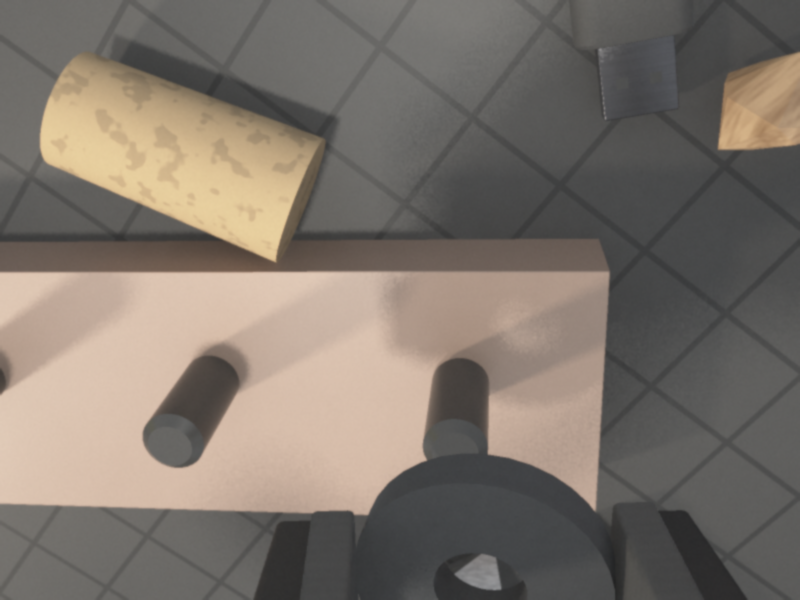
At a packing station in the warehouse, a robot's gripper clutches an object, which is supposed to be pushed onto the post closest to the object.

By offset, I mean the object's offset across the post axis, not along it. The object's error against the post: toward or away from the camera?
Toward
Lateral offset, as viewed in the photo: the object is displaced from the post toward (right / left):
Right
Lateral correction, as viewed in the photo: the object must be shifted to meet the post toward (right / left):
Left
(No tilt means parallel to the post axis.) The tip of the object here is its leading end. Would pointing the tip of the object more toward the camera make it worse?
Yes
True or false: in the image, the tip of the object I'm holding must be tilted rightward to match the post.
False
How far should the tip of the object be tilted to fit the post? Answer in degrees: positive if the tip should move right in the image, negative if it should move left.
-7°
